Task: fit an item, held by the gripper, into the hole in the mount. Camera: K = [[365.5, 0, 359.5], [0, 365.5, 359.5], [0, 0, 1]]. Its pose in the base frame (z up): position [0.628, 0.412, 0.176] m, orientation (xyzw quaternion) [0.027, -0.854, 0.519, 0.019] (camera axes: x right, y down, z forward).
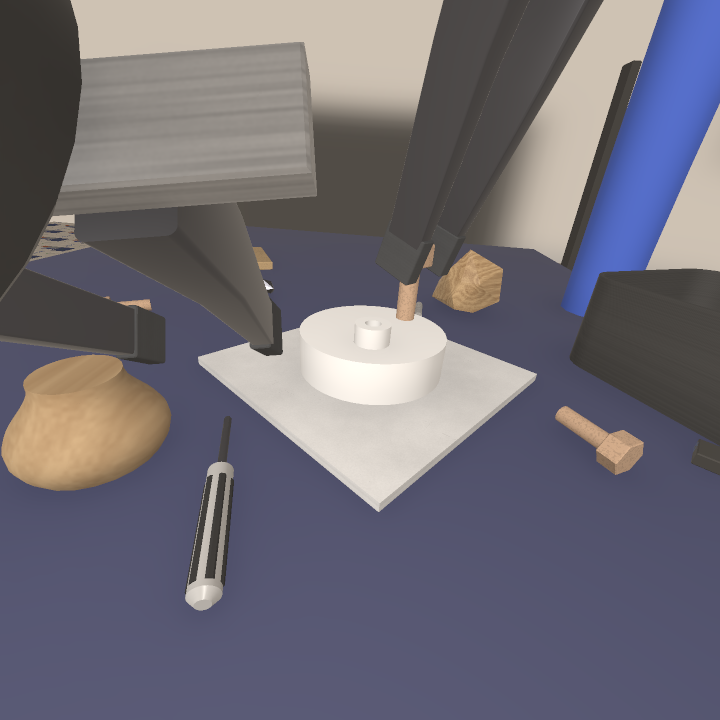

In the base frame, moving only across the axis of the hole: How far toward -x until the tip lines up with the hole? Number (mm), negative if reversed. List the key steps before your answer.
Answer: Move to the right ≈ -18.1 mm, along [-1.00, 0.08, 0.00]
Move away from the viewer ≈ 16.5 mm, along [-0.08, -1.00, 0.00]
x: -18.1 × -1.0 + 16.5 × -0.08 = 16.8 mm
Answer: -16.8
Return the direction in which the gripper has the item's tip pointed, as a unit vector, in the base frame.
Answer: [0.00, 0.00, -1.00]
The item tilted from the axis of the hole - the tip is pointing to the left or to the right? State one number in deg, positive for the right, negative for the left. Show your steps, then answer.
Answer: Tip at (404, 317)
10 mm back along its center line: (406, 300)
If it were straight, that would be at (406, 300)
The difference has a component of 0.0 px to the left
At about 1.83 px/mm, that's 0.0 / 1.83 = 0.0 mm
Its top leans asin(0.0 / 10) = 0° that way
Answer: 0
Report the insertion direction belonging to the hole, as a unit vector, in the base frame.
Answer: [0.00, 0.00, -1.00]
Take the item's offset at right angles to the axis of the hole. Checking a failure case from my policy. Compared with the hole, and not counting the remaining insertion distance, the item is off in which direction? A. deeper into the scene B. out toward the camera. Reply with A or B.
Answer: B
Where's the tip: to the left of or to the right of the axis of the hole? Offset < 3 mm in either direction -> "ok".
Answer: Right
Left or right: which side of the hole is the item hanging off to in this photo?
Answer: right
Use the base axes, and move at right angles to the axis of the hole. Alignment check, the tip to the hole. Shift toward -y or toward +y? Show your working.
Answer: Move to the right ≈ -18.1 mm, along [-1.00, 0.08, 0.00]
Move away from the viewer ≈ 16.5 mm, along [-0.08, -1.00, 0.00]
y: -18.1 × 0.08 + 16.5 × -1.0 = -17.9 mm
Answer: -y
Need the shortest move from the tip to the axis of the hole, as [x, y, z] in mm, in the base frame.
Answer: [16.8, -17.9, 0.0]
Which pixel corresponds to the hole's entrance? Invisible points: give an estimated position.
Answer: (373, 323)
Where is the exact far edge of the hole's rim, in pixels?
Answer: (373, 320)
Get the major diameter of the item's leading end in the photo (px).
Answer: 18 px
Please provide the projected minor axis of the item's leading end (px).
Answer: 6 px
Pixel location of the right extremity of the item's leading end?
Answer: (413, 318)
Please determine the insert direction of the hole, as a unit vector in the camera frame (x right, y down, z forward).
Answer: [-0.06, 0.89, 0.46]
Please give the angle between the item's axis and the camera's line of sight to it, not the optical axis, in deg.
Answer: 70°
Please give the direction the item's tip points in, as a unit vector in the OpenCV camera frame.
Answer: [-0.06, 0.89, 0.46]
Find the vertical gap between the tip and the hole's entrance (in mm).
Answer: 11.7 mm
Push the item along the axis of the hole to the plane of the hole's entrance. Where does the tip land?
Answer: (402, 336)
